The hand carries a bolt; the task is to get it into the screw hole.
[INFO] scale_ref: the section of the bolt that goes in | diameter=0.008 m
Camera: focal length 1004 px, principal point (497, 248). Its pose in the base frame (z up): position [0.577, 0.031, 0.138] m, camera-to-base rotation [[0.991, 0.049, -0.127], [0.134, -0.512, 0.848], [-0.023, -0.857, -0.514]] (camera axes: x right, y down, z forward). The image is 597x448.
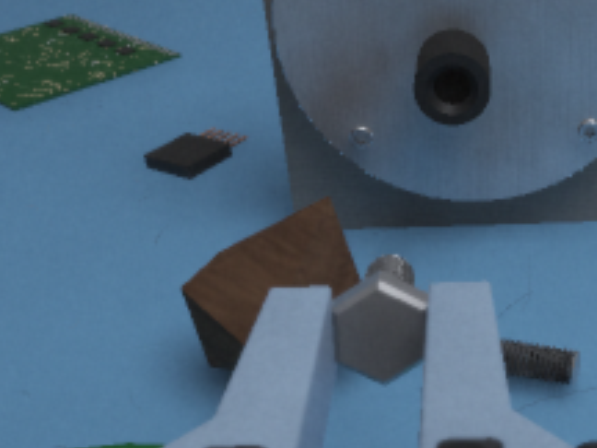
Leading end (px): (390, 278)
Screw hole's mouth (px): (452, 89)
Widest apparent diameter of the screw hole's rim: 38 px
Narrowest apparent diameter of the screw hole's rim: 35 px
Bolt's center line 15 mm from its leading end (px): (385, 306)
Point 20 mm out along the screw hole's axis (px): (450, 125)
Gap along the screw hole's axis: 87.0 mm
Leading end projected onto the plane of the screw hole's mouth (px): (416, 74)
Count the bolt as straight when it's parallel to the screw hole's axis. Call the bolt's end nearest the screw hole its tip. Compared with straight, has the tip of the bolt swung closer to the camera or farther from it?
farther
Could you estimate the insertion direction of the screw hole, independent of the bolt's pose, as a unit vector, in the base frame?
[-0.16, 0.99, 0.00]
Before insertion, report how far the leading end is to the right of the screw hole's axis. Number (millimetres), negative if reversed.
-8.5
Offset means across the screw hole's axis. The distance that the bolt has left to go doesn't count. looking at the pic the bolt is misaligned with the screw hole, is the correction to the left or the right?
to the right
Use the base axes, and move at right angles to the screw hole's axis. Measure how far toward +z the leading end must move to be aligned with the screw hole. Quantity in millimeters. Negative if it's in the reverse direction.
-4.1
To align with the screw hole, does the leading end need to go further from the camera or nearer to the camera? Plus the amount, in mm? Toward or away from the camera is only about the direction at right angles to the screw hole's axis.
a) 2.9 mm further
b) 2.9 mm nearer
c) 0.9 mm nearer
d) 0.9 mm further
a
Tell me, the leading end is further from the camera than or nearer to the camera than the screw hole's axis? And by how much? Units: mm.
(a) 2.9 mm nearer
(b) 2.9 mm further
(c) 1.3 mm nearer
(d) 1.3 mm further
a
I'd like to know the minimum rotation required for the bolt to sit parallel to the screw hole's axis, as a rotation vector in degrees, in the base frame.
[17, 3, -3]
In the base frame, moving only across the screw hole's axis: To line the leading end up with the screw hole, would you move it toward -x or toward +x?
+x
